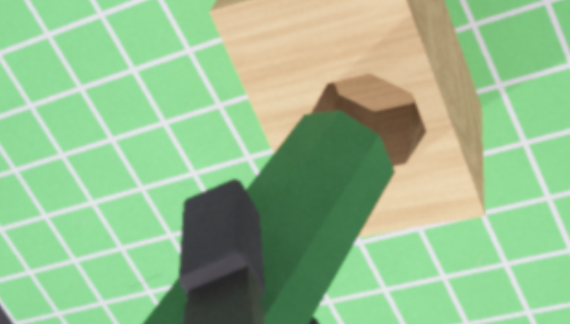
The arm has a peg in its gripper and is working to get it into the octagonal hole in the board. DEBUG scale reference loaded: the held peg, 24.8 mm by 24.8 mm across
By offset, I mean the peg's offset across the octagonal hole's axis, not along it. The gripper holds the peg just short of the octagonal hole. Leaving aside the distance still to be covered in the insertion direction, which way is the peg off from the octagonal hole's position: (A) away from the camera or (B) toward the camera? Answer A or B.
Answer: A
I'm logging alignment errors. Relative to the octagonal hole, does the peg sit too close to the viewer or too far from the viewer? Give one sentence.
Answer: It sits too far from the viewer.
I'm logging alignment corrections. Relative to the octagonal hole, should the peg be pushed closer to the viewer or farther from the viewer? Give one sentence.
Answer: It should be pushed closer to the viewer.
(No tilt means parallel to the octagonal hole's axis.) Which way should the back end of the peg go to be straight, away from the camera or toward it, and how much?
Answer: Toward the camera, 6.8 degrees.
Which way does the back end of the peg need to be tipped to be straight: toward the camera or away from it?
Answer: The back end needs to be tipped toward the camera.
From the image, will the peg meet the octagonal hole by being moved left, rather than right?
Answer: No
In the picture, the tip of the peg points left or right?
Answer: right
